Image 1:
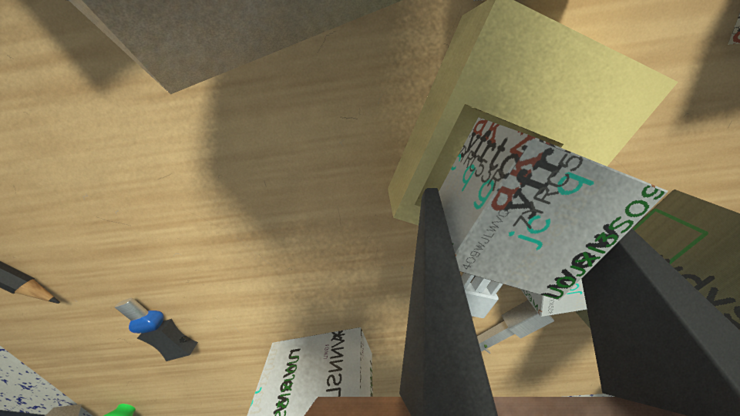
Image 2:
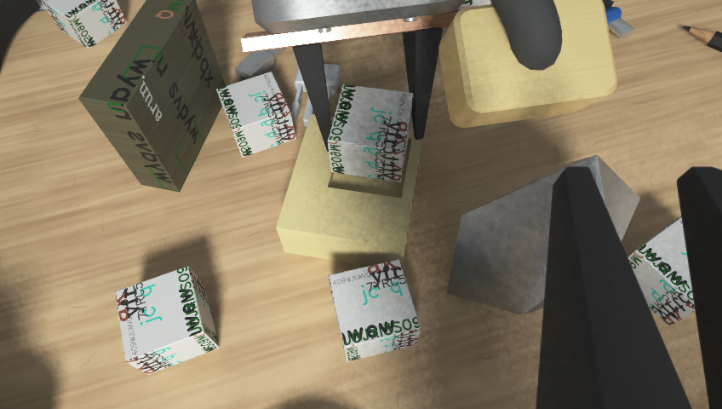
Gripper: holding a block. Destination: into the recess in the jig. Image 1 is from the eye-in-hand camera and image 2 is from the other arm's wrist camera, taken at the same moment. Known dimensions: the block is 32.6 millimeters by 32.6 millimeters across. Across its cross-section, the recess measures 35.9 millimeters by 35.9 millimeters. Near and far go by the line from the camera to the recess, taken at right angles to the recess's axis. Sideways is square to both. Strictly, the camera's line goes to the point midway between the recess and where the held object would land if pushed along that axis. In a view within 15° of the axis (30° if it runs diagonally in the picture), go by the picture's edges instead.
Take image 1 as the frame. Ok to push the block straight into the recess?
Yes. It's lined up and straight, so push it straight in.

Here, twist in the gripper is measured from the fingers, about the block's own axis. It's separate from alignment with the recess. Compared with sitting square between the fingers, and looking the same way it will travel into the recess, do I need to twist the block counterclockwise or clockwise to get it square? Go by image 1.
counterclockwise
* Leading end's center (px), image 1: [496, 188]
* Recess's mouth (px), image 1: [484, 176]
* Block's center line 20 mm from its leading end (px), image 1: [536, 222]
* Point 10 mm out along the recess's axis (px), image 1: [498, 188]
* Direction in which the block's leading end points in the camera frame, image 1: [0.00, -0.46, 0.89]
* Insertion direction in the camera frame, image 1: [0.00, -0.47, 0.88]
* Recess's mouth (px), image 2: [370, 162]
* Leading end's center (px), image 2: [371, 149]
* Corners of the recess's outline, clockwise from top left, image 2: [342, 129], [411, 138], [401, 198], [327, 187]
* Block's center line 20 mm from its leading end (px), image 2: [371, 122]
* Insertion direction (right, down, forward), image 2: [0.03, 0.51, 0.86]
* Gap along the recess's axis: 10 mm
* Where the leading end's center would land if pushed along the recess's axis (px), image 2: [371, 161]
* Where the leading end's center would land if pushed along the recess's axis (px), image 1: [482, 176]
